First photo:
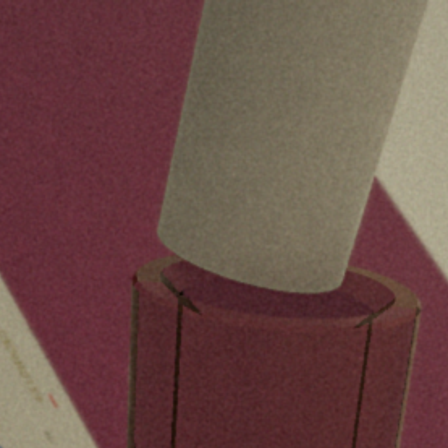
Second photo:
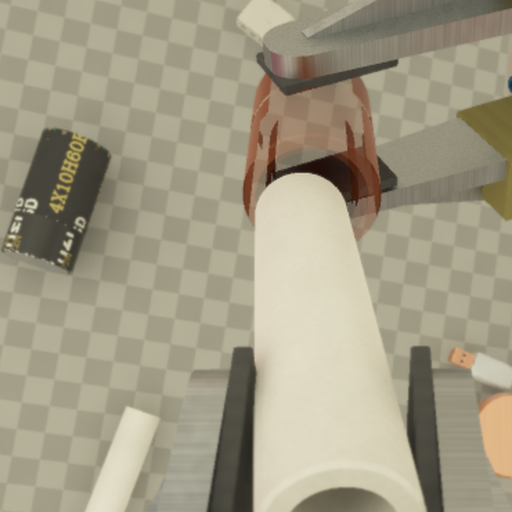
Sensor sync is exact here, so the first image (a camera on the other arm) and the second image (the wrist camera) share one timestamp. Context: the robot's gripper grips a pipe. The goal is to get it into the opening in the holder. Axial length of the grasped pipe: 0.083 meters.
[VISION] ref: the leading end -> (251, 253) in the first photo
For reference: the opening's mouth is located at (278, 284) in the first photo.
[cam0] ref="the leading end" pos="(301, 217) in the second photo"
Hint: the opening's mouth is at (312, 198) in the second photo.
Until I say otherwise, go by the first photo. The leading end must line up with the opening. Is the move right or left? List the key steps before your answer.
Leading end at (251, 253), opening at (278, 284)
Gap along the axis ≈ 2.0 mm
Pushed straight in, it lands at (249, 275)
Its miss has a component of 29.5 px left
Scale that way ≈ 11.27 px/mm
Offset = 29.5 / 11.27 = 2.6 mm
=> Right
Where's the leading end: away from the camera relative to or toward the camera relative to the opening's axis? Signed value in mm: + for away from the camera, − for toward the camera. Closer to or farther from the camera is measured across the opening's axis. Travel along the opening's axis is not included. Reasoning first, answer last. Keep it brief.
The first photo: leading end at (251, 253), opening at (278, 284)
The second photo: leading end at (301, 217), opening at (312, 198)
Let g be the gap along the axis, d the offset away from the first photo's camera, and s the offset to the right in the first photo
s ≈ -2.6 mm
In the first photo it looks 2.4 mm out along the axis: 0.97 g + 0.24 d = 2.4
In the second photo it looks -2.0 mm across the axis (right is positive): -1.0 d - 0.08 s = -2.0
Solving: g = 1.9 mm, d = 2.2 mm
=> 2.2
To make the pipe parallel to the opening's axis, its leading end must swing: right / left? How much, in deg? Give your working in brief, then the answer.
Leading end at (251, 253)
20 mm back along its center line: (313, 13)
If it were straight, that would be at (271, 4)
The difference has a component of 41.9 px right
At about 12.55 px/mm, that's 41.9 / 12.55 = 3.3 mm
Its rear end leans asin(3.3 / 20) = 9° that way, so its leading end points left
=> 9° right
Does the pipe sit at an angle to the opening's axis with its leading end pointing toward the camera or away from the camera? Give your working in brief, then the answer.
If it were straight, the pipe would be seen about 78° from end-on
It's seen about 74° from end-on
Its rear end leans 78 - 74 = 4° toward the camera, so its leading end points away from the camera
=> Away
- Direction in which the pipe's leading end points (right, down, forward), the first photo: [-0.26, 0.84, 0.47]
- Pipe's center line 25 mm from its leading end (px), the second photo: (308, 276)
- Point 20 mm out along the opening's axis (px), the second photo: (312, 260)
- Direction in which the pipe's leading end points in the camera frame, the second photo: [-0.10, -0.50, 0.86]
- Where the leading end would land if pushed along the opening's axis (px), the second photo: (301, 211)
